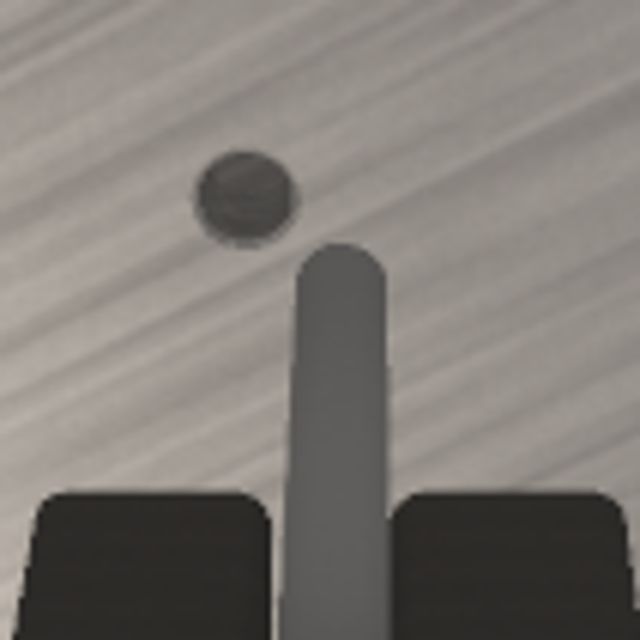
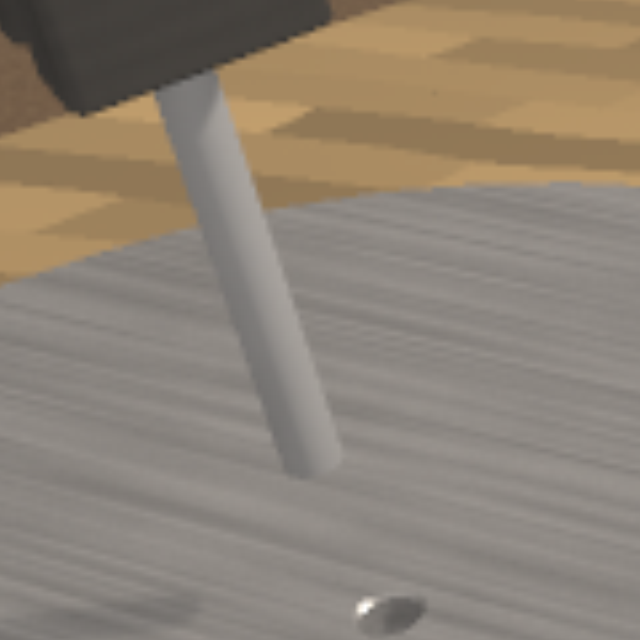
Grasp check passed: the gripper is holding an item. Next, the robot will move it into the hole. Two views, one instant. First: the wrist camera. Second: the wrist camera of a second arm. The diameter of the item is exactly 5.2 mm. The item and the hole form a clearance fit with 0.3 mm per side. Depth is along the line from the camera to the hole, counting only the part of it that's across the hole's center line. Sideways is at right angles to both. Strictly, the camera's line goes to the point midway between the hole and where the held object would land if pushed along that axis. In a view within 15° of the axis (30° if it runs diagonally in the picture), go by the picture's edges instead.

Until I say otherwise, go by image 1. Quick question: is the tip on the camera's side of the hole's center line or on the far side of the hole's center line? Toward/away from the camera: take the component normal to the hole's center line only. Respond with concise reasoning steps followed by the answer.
Image 1: tip at (341, 285), hole at (246, 199)
Image 2: tip at (313, 461), hole at (389, 613)
Let g be the gap along the axis, d the offset away from image 1's camera, and s the offset to the right in image 1
s ≈ 5.8 mm
In image 1 it looks 4.3 mm out along the axis: 0.41 g + 0.91 d - 0.03 s = 4.3
In image 2 it looks 14.3 mm out along the axis: 0.83 g + 0.07 d + 0.55 s = 14.3
Solving: g = 13.5 mm, d = -1.2 mm
So: Camera's side
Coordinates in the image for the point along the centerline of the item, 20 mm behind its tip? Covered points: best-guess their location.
(337, 459)
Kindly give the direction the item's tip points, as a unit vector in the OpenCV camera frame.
[0.00, -0.44, 0.90]
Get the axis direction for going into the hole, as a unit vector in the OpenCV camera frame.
[0.00, -0.44, 0.90]
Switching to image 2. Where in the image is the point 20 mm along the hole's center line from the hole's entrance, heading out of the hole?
(325, 422)
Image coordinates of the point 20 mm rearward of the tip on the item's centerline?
(245, 260)
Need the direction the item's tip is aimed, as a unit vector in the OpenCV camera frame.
[0.14, 0.78, 0.61]
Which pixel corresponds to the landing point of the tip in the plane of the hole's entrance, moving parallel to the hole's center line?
(356, 586)
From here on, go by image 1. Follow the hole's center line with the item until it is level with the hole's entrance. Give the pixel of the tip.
(343, 186)
